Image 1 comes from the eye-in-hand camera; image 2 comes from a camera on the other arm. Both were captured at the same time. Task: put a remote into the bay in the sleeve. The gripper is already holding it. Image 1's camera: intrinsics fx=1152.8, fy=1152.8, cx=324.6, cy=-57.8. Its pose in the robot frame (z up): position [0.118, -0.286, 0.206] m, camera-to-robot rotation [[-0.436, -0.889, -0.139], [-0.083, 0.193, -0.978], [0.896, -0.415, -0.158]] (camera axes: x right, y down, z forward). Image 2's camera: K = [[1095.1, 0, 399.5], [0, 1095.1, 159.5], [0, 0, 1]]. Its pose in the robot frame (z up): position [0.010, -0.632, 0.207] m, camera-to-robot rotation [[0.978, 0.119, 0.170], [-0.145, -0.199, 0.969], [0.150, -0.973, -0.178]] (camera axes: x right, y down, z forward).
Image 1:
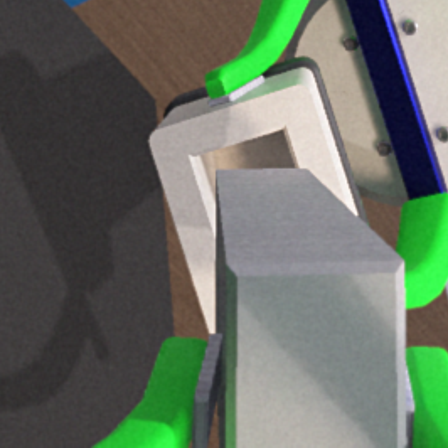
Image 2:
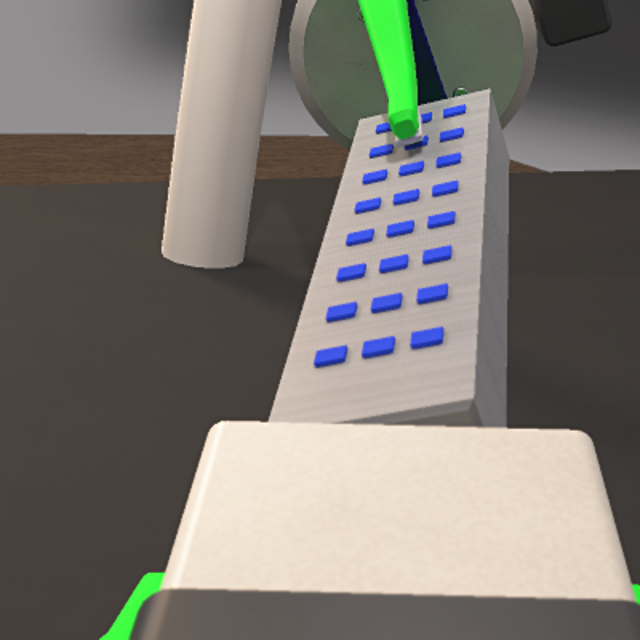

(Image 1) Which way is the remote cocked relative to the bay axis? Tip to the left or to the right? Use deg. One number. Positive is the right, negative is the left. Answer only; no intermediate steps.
-6
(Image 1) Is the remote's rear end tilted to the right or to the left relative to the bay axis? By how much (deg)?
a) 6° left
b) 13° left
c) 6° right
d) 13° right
c
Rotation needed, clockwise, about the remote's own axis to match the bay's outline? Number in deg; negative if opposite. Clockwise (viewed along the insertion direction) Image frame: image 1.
-18
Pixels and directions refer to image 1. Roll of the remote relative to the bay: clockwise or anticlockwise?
clockwise
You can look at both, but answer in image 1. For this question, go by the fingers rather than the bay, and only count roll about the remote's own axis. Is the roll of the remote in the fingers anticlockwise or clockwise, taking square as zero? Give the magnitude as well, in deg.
3° anticlockwise
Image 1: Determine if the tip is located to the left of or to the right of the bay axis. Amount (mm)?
0.5 mm right
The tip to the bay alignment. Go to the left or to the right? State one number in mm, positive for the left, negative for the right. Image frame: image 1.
0.5
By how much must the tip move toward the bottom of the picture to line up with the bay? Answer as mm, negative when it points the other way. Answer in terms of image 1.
-2.1
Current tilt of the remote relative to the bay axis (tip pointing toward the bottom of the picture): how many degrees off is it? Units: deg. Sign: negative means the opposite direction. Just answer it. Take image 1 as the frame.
7
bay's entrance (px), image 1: (262, 220)
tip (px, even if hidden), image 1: (261, 251)
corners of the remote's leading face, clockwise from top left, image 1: (220, 174), (301, 173), (301, 329), (220, 331)
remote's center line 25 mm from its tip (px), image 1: (268, 274)
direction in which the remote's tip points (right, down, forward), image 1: [-0.10, 0.11, 0.99]
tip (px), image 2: (384, 468)
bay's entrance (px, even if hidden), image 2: (397, 540)
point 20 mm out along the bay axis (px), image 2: (399, 451)
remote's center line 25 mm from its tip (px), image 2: (400, 361)
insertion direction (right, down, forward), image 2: [-0.01, 0.33, -0.94]
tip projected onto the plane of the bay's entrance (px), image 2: (381, 541)
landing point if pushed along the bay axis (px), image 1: (265, 230)
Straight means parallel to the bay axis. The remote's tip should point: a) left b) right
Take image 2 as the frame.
b
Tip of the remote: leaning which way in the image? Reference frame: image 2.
Left
